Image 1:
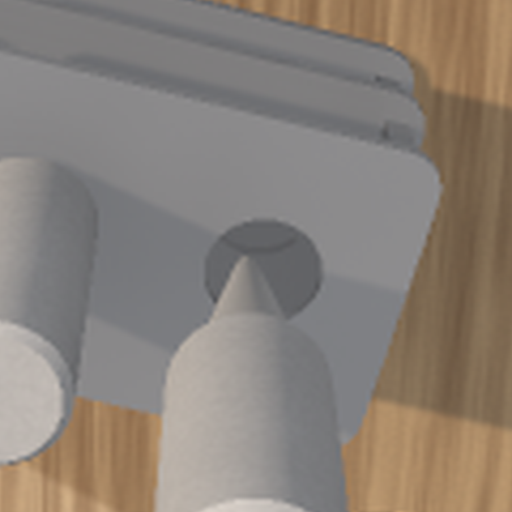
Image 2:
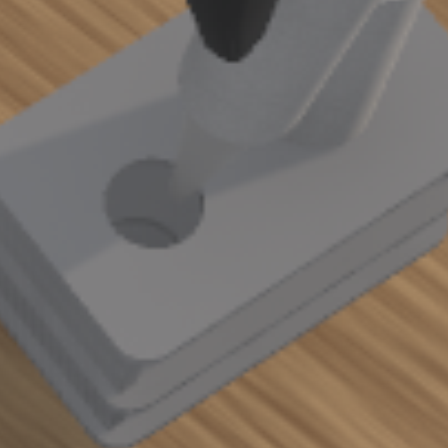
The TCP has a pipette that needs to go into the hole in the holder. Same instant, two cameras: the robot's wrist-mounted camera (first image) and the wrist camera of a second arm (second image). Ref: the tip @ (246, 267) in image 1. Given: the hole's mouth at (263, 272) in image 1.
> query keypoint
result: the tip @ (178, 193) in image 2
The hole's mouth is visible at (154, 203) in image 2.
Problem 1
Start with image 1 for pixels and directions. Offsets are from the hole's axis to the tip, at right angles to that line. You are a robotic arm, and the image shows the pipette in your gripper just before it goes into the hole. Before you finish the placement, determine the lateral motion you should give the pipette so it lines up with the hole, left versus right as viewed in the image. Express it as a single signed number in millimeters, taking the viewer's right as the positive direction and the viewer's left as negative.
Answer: +2 mm
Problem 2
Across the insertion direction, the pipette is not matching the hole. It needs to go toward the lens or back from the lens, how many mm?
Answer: Back from the lens, 2 mm.
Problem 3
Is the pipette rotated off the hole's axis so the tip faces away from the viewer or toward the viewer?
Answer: Away
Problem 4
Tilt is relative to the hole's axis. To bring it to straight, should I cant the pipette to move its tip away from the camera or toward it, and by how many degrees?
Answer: Tip toward the camera, 7°
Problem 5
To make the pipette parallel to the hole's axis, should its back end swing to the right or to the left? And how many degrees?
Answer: 0°
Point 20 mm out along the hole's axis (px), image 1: (267, 369)
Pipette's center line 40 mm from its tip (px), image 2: (266, 44)
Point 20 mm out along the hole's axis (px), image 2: (176, 124)
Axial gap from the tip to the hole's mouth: 3 mm
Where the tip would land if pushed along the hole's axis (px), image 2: (175, 202)
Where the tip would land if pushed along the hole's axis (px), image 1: (246, 255)
